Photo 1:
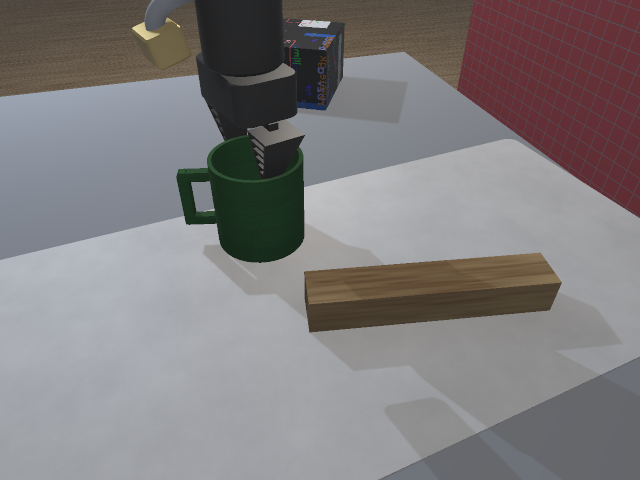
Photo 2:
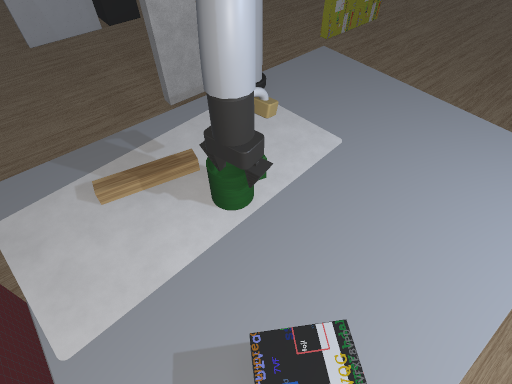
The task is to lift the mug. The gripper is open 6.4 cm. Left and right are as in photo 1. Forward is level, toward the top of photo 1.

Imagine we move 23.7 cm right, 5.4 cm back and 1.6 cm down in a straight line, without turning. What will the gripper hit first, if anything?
The mug
